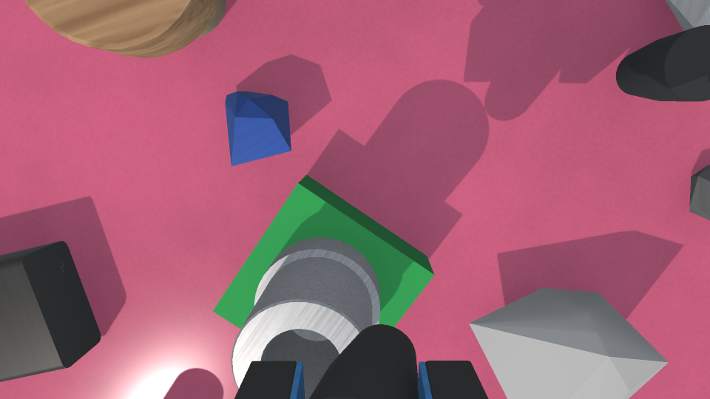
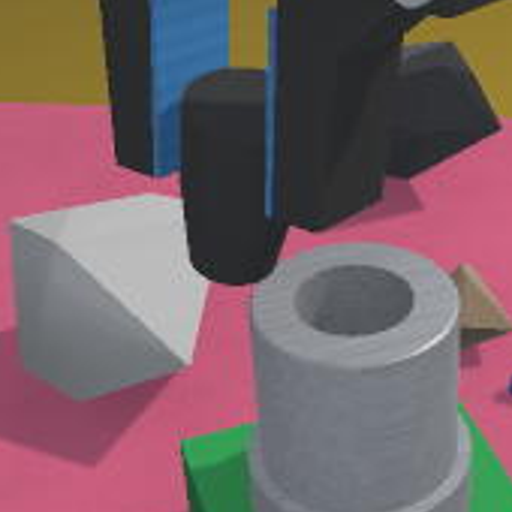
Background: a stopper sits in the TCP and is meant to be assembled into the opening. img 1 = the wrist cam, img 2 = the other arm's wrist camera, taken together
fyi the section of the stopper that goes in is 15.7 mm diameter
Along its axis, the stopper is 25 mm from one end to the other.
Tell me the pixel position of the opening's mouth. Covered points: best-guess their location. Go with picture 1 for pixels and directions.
[301, 366]
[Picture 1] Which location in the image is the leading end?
[383, 354]
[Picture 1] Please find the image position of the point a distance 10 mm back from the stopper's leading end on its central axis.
[373, 386]
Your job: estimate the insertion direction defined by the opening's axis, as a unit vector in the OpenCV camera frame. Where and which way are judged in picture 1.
[0.04, -0.19, 0.98]
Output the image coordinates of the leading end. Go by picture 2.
[233, 256]
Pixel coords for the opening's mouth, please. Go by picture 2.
[353, 299]
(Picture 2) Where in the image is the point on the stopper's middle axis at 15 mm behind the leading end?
[242, 167]
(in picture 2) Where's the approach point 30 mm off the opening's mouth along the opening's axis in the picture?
[345, 97]
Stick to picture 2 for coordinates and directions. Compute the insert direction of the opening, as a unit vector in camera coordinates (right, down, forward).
[0.03, 0.85, 0.53]
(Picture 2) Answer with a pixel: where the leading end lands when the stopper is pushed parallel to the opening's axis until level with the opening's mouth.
[235, 280]
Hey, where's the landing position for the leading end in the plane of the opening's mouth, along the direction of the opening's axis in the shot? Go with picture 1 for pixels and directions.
[383, 343]
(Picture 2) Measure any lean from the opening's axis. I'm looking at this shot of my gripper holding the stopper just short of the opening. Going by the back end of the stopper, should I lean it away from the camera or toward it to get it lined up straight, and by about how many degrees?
Away from the camera, 7°
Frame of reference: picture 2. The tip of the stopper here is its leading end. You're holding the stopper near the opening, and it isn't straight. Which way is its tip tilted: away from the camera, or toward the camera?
away
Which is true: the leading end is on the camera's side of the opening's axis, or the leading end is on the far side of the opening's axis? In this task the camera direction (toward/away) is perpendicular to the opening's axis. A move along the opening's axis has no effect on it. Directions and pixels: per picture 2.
far side
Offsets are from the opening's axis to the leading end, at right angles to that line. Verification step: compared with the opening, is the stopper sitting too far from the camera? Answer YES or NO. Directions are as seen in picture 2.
YES
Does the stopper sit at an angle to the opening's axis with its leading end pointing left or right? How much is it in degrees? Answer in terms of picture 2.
9° left
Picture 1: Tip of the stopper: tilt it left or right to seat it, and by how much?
Left by 12°
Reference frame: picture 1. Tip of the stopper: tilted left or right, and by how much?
Right by 12°
